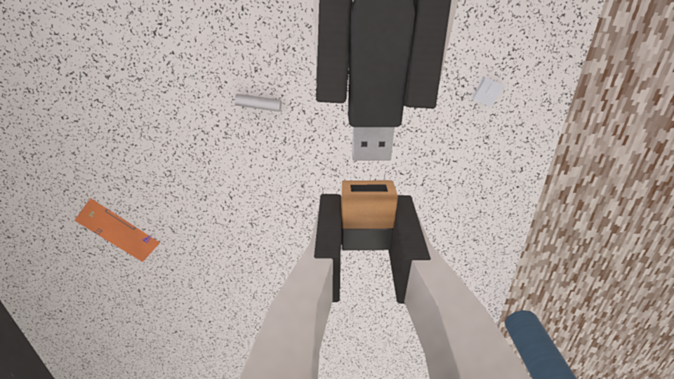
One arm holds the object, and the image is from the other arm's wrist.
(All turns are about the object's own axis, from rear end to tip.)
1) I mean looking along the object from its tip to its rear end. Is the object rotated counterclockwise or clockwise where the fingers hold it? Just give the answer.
clockwise
